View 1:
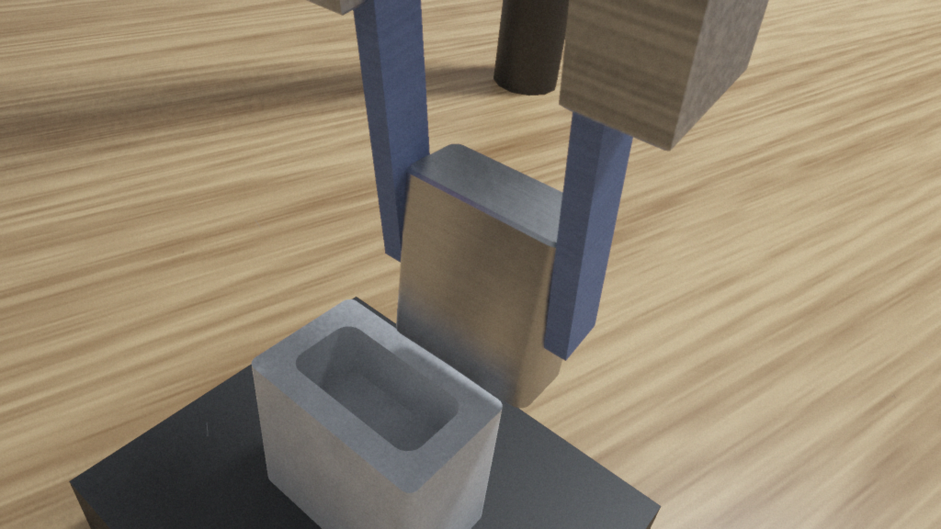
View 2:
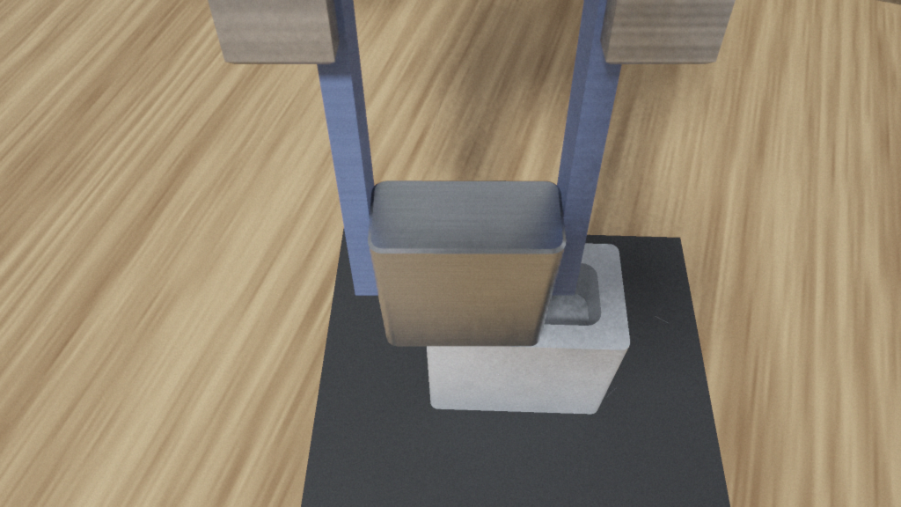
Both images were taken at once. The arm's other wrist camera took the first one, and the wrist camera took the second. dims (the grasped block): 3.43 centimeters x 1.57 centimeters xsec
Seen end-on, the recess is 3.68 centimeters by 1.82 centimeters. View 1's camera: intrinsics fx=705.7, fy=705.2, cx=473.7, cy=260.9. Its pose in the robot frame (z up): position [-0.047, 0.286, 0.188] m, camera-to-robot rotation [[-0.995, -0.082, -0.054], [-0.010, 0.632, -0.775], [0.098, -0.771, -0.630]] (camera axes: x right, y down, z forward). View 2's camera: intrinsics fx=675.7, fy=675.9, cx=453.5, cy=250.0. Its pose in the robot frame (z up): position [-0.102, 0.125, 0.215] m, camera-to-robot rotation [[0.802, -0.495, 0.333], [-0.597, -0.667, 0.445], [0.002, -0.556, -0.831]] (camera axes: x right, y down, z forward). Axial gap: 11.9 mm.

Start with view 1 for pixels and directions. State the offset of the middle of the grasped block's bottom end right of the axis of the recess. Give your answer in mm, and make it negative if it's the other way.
+20.9
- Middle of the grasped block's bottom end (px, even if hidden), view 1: (475, 350)

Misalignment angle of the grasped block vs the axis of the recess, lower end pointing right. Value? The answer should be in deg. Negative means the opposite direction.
-1
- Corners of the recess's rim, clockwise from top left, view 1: (288, 362), (348, 321), (466, 405), (408, 458)
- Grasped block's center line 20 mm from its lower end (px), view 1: (488, 277)
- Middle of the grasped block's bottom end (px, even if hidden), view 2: (463, 315)

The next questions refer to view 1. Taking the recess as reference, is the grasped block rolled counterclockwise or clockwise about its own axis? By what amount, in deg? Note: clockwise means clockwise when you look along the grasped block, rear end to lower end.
2° counterclockwise
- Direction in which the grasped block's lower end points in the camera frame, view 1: [-0.12, 0.79, 0.61]
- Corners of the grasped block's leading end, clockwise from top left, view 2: (391, 287), (534, 287), (538, 345), (388, 344)
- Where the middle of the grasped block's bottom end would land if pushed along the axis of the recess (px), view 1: (470, 387)
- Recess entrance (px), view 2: (526, 291)
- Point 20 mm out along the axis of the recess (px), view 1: (377, 318)

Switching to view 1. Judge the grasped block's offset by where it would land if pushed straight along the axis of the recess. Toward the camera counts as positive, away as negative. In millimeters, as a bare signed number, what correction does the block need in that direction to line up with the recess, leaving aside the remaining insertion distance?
0.9

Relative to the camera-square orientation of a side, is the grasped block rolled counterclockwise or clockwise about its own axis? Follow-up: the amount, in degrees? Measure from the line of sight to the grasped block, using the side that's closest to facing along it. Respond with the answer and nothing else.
30° clockwise
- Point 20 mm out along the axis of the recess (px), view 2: (534, 247)
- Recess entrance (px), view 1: (375, 383)
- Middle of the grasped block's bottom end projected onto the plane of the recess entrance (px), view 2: (462, 339)

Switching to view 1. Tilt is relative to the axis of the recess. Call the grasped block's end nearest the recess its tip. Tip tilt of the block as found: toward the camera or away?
As found, the tip is tilted 2° toward the camera.
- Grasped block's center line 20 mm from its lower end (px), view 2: (464, 271)
